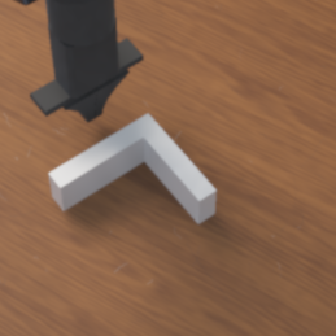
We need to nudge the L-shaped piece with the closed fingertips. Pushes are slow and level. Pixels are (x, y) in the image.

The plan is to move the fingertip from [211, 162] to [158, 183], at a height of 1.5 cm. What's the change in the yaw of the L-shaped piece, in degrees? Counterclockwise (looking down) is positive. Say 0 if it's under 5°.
-17

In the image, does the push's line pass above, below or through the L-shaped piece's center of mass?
Below it

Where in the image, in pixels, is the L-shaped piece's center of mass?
[137, 167]
